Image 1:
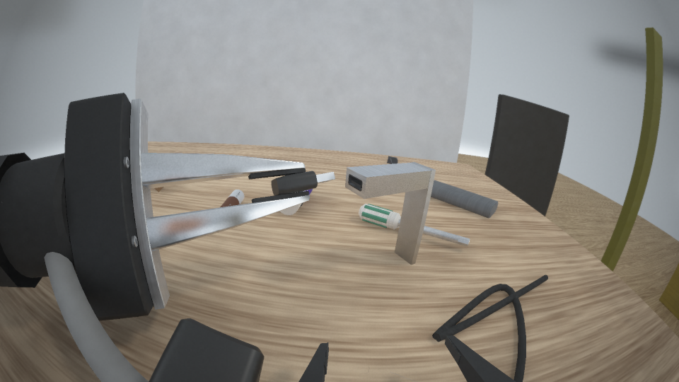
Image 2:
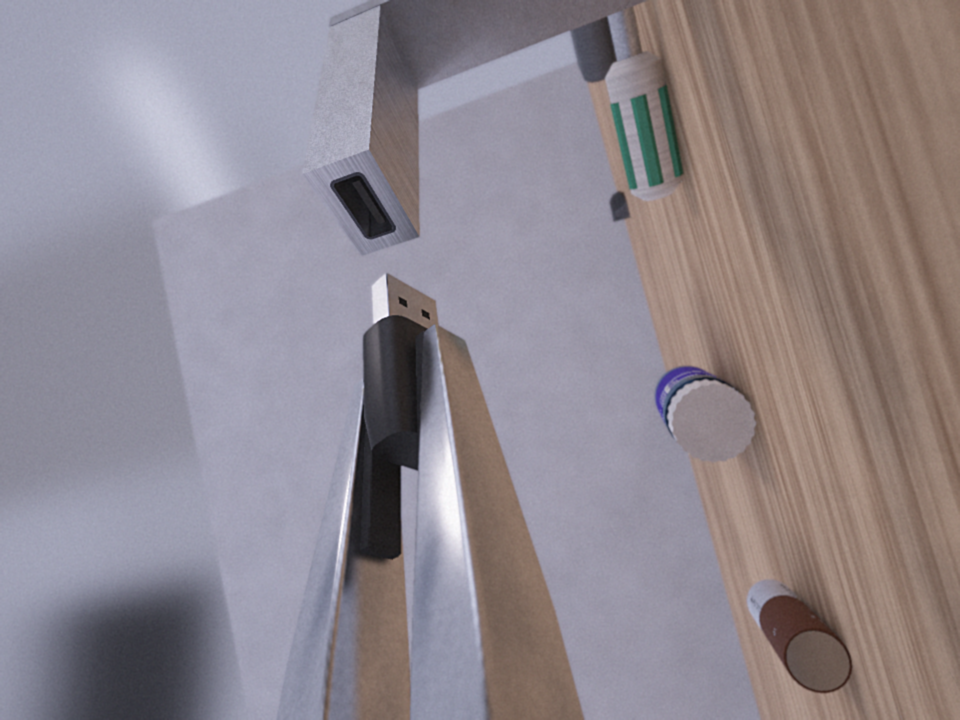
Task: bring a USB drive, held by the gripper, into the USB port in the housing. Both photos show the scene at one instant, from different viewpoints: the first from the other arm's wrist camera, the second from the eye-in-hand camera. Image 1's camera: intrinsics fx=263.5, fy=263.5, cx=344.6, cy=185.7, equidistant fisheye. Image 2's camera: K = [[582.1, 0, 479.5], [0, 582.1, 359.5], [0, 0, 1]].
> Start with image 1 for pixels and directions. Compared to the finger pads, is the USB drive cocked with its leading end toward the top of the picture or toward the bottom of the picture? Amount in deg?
Up, 3.4°
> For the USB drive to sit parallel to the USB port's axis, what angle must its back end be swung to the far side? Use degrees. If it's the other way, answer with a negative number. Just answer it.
-1.5
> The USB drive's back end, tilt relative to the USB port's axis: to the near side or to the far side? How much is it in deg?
Far side, 1.5°
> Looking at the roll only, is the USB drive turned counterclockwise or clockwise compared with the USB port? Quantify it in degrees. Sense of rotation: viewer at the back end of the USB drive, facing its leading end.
Counterclockwise, 25.2°
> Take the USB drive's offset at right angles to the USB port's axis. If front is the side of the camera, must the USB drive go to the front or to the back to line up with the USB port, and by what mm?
To the front, 14 mm.
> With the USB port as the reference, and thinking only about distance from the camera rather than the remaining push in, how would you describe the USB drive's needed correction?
Closer to the camera
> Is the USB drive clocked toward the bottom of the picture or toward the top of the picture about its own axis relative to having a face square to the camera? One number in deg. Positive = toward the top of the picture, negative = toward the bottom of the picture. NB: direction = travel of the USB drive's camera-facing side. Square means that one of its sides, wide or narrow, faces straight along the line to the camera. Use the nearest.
+3.3
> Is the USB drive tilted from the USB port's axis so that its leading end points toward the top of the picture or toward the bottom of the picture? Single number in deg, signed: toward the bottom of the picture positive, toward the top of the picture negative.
-4.3
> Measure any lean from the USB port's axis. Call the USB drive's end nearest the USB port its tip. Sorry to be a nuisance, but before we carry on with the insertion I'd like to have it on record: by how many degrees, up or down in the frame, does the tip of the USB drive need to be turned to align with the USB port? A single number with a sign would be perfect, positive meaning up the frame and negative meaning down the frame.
-4.3°
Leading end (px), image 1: (330, 176)
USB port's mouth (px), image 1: (355, 182)
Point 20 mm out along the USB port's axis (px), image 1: (323, 186)
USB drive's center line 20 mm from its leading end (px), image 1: (298, 182)
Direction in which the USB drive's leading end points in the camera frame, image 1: [0.85, -0.18, 0.49]
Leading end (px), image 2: (404, 293)
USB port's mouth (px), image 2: (364, 207)
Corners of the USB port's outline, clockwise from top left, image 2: (332, 184), (359, 174), (394, 229), (368, 237)
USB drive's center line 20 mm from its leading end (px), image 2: (411, 378)
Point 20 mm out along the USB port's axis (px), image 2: (357, 291)
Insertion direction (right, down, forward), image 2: [-0.07, -0.80, 0.60]
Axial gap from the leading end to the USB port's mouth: 8 mm
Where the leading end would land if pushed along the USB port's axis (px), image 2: (404, 264)
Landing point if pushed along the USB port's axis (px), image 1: (341, 175)
